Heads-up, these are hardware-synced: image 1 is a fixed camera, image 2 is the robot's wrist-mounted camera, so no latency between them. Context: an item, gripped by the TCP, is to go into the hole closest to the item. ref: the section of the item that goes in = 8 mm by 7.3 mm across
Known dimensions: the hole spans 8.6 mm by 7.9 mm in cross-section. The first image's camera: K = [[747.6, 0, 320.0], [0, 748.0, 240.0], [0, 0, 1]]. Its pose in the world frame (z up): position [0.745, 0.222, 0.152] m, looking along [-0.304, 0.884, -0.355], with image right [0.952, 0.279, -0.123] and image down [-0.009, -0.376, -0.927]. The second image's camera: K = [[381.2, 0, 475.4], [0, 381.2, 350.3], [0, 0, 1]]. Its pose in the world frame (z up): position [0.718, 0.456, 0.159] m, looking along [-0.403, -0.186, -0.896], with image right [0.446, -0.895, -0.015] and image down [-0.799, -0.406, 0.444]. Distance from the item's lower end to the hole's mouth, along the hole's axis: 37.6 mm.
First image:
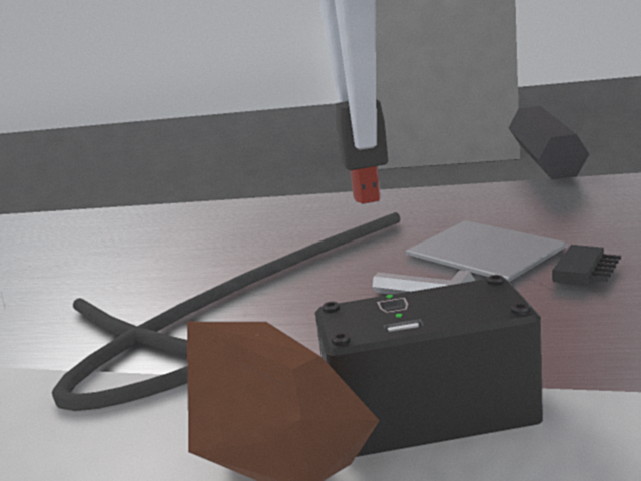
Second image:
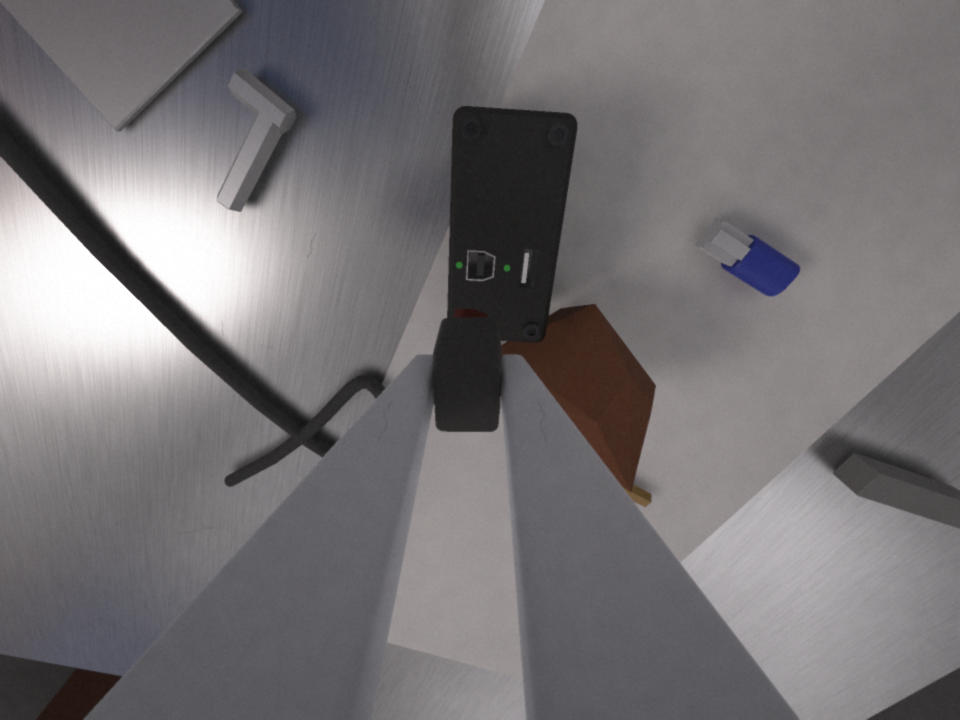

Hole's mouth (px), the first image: (393, 305)
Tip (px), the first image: (367, 200)
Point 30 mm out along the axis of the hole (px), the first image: (385, 221)
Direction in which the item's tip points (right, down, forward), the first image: [0.12, 0.93, 0.36]
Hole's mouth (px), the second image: (480, 266)
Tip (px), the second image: (471, 325)
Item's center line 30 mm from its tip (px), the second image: (466, 396)
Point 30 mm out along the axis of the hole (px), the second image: (480, 296)
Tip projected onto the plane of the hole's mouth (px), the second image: (474, 280)
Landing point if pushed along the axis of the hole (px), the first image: (378, 305)
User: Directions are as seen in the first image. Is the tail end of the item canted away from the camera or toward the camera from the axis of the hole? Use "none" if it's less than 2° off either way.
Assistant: none
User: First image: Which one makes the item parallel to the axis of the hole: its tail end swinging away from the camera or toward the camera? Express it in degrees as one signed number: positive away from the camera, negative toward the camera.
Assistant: 0
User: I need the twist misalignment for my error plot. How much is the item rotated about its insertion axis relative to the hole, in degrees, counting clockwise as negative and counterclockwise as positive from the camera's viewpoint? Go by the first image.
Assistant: 4°
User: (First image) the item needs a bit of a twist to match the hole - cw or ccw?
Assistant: cw
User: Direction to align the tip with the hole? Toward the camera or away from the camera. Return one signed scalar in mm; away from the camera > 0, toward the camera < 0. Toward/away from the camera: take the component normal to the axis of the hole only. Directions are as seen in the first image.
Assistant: -1.0
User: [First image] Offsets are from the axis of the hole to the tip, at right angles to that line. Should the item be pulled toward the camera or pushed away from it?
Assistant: pulled
